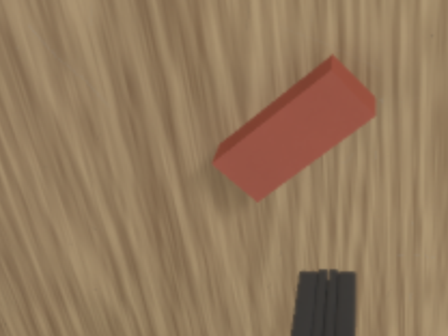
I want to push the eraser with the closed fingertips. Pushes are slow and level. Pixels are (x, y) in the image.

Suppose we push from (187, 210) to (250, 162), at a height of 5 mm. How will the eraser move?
It slides along with almost no turn.
